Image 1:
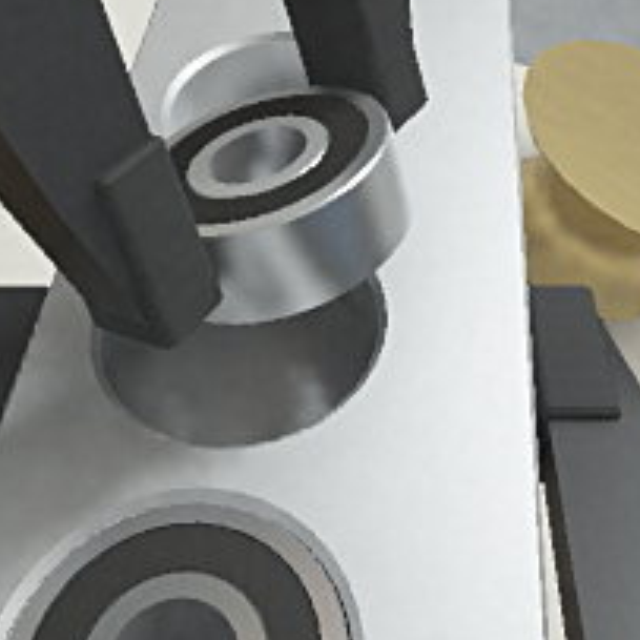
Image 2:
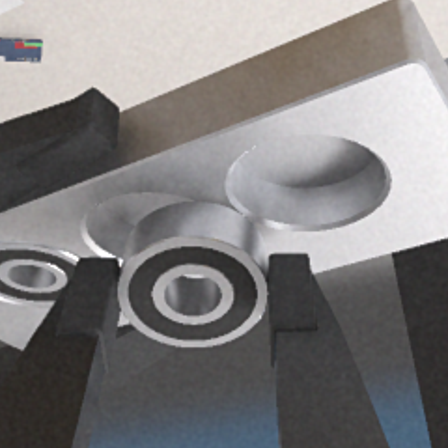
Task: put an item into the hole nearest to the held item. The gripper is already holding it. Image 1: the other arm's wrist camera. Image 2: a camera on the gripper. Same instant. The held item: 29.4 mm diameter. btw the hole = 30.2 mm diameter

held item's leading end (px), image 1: (284, 233)
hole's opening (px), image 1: (240, 318)
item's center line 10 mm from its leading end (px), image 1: (258, 158)
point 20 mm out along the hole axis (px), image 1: (224, 185)
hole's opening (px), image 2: (157, 236)
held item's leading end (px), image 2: (196, 258)
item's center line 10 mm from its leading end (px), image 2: (193, 293)
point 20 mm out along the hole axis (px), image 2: (145, 326)
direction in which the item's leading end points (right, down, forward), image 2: [-0.04, -0.49, 0.87]
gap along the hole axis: 0.0053 m
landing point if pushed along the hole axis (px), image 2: (198, 235)
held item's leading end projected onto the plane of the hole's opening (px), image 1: (287, 266)

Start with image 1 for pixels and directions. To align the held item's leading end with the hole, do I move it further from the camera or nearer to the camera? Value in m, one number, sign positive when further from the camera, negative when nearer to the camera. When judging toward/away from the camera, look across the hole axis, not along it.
-0.0065

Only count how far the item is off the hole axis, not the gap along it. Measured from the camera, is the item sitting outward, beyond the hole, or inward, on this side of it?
Outward

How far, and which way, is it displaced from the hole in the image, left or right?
5.7 mm right

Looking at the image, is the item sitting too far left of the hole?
No

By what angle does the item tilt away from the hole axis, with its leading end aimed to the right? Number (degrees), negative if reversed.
12

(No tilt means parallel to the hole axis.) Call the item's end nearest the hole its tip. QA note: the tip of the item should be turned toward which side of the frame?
Left

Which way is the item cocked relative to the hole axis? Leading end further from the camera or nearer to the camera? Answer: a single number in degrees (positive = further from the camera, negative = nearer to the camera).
-14

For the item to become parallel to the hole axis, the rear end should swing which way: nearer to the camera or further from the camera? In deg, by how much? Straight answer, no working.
nearer, 14 degrees
